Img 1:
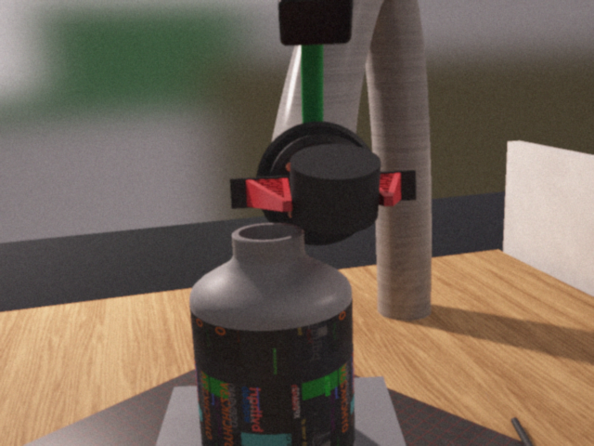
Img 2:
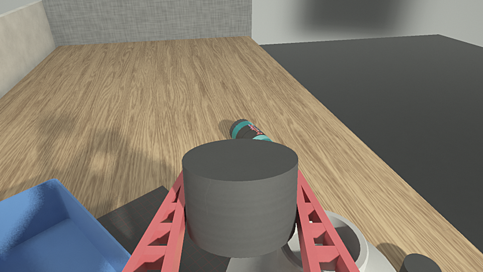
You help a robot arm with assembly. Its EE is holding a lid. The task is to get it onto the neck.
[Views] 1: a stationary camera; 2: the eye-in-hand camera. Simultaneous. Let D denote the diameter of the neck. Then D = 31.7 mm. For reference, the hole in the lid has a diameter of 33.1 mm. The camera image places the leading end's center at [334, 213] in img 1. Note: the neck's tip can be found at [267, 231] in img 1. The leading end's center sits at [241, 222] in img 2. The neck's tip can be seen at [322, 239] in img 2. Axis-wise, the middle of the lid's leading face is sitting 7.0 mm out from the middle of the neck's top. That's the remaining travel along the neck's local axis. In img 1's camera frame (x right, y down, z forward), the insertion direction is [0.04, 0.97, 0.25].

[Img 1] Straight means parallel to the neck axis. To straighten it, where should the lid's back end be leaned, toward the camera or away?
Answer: It should be leaned away from the camera.
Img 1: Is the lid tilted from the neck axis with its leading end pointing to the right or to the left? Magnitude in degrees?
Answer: left, 1°
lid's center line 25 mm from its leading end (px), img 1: [335, 160]
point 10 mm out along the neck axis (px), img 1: [266, 209]
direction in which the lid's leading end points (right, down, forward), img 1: [0.01, 0.88, 0.47]
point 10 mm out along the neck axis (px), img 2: [326, 219]
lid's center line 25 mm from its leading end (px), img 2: [240, 156]
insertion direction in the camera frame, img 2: [0.00, 0.86, 0.51]
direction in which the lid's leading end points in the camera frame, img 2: [0.02, 0.96, 0.29]
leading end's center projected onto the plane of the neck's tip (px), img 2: [241, 236]
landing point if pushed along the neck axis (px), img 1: [334, 229]
